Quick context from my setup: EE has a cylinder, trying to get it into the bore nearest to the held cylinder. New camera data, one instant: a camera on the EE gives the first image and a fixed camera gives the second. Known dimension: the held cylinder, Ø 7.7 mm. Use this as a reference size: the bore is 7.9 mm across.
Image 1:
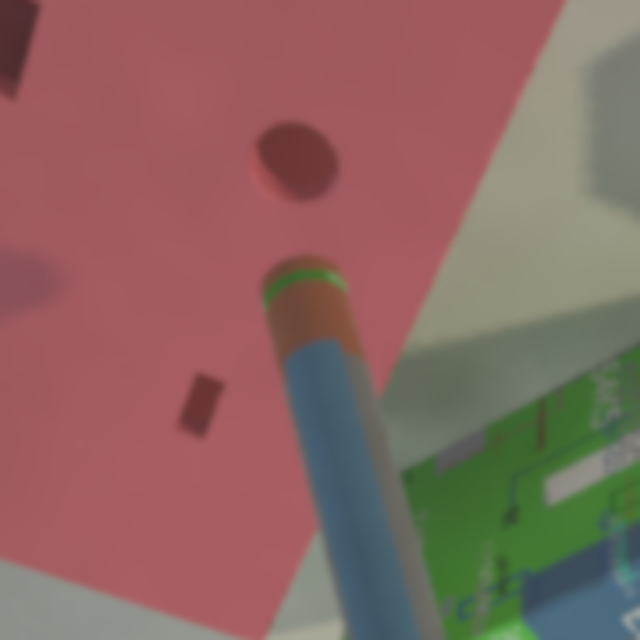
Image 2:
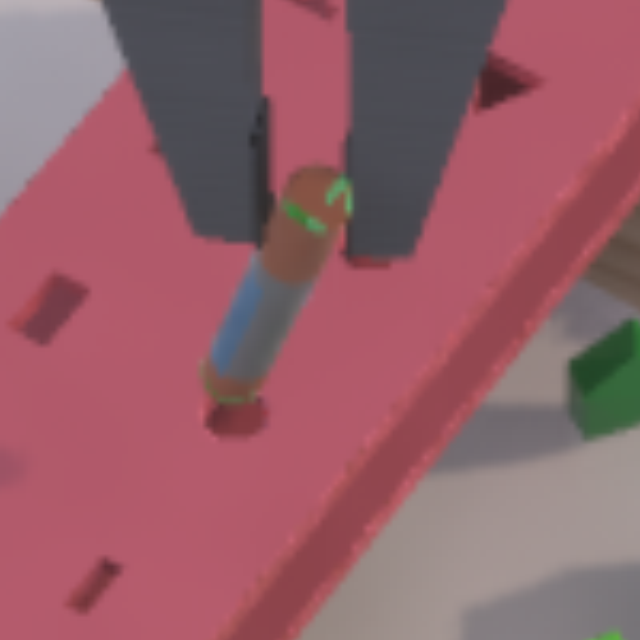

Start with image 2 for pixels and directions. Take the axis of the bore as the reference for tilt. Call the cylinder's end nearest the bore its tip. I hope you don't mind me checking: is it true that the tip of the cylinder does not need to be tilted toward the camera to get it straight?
No

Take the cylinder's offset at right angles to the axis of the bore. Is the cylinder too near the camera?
Yes

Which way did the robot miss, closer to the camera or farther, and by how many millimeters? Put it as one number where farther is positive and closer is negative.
-4 mm

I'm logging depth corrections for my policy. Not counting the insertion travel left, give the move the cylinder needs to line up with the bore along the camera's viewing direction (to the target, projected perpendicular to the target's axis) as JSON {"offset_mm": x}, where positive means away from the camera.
{"offset_mm": 4}

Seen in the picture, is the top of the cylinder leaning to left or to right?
right
